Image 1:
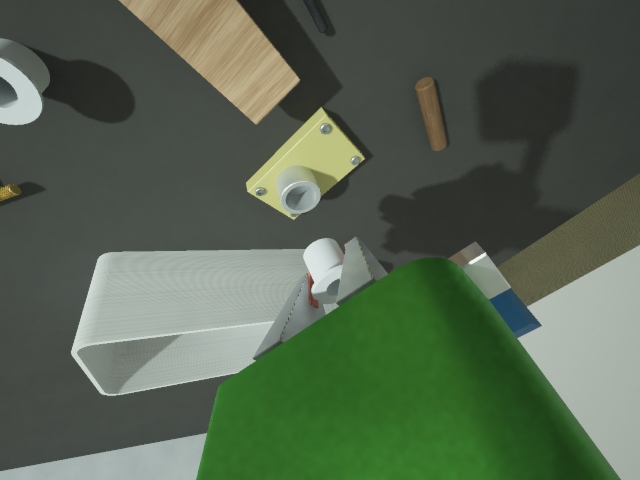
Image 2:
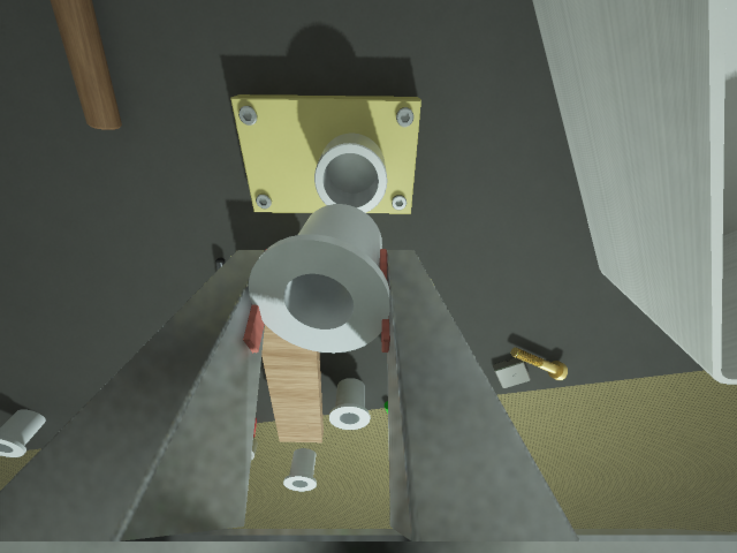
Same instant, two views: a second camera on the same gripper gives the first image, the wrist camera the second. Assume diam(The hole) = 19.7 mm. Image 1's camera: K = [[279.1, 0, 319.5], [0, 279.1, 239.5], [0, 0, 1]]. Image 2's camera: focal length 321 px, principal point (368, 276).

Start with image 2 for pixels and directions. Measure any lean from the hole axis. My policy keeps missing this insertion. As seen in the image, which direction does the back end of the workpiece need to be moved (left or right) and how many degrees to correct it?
Right, 6.6 degrees
